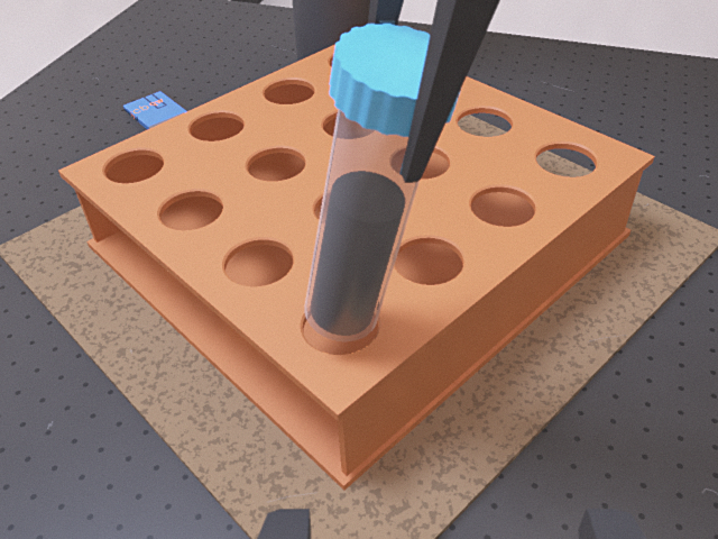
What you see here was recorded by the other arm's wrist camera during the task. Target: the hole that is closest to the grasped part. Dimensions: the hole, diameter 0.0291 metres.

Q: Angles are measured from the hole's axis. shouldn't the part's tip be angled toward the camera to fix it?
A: yes
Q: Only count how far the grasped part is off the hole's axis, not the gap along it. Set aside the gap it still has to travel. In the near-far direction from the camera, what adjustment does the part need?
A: Move it farther from the camera.
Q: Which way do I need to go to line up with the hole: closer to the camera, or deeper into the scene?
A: Deeper into the scene.
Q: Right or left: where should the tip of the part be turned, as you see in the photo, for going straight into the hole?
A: right
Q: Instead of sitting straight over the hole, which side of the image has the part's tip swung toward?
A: Left
